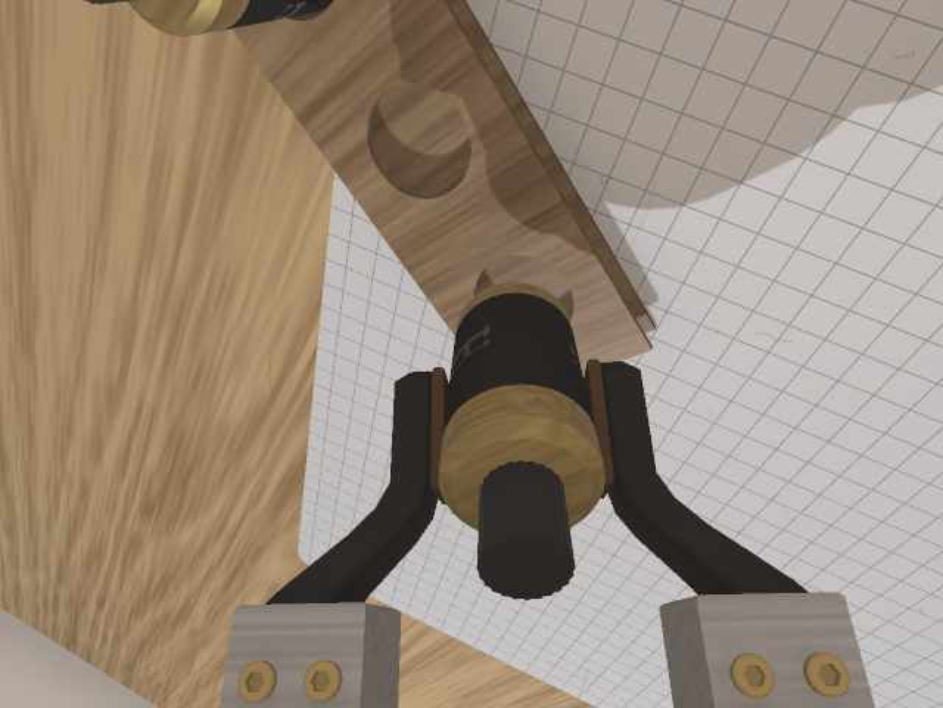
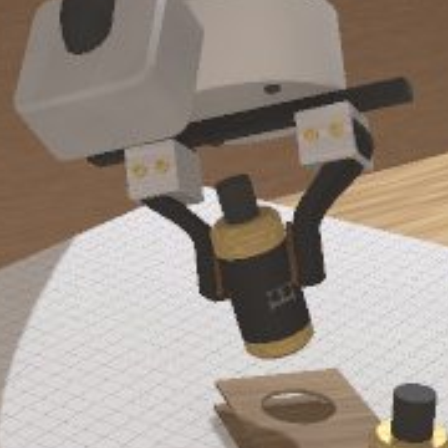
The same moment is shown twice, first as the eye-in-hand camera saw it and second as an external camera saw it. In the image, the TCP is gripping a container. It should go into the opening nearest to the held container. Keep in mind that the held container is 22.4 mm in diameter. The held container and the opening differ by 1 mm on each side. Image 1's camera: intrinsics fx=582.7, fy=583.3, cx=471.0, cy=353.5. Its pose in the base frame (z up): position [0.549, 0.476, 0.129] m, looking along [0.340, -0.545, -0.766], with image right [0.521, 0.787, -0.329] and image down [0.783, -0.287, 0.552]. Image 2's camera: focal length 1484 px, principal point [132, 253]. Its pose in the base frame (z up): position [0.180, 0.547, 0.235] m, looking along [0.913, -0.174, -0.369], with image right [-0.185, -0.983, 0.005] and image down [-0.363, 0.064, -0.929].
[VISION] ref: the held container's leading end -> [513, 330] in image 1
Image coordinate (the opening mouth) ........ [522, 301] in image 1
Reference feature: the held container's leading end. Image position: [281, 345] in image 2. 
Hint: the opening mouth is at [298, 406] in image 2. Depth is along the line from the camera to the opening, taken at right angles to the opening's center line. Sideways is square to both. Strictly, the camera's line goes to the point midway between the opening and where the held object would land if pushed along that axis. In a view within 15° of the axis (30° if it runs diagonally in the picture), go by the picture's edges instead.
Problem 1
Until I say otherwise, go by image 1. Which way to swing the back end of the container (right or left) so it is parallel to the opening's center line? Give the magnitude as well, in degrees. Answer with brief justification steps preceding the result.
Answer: Leading end at [513, 330]
50 mm back along its center line: [523, 523]
If it were straight, that would be at [409, 528]
The difference has a component of 96.1 px right
At about 7.86 px/mm, that's 96.1 / 7.86 = 12.2 mm
Its back end leans asin(12.2 / 50) = 14° that way, so its leading end points left
Final answer: Left, 14°

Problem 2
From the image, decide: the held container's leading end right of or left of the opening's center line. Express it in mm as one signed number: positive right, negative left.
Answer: 1.0

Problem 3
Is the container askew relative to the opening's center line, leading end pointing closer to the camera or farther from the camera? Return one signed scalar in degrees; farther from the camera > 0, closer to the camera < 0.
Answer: 11

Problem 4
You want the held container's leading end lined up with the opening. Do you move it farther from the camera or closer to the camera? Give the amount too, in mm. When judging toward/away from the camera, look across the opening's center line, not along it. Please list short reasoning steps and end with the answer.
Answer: Image 1: leading end at [513, 330], opening at [522, 301]
Image 2: leading end at [281, 345], opening at [298, 406]
Let g be the gap along the axis, d the offset away from image 1's camera, and s the offset to the right in image 1
s ≈ 1.0 mm
In image 1 it looks 5.8 mm out along the axis: 0.55 g + 0.84 d - 0.01 s = 5.8
In image 2 it looks 18.7 mm out along the axis: 0.89 g + 0.37 d + 0.27 s = 18.7
Solving: g = 24.5 mm, d = -9.1 mm
Final answer: Farther, 9.1 mm

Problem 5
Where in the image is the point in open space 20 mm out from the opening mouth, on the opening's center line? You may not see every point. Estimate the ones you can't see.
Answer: [498, 347]

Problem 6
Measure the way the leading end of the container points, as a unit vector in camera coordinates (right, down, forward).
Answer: [0.04, -0.51, 0.86]

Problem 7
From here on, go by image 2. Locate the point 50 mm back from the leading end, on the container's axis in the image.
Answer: [238, 201]

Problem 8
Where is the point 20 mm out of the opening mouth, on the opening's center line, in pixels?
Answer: [301, 350]

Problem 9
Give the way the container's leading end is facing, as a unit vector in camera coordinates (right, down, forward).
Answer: [0.30, 0.90, 0.32]

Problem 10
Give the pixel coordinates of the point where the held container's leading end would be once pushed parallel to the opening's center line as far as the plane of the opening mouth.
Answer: [278, 414]

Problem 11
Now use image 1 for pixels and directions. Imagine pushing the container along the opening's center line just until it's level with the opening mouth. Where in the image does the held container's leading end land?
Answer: [542, 274]
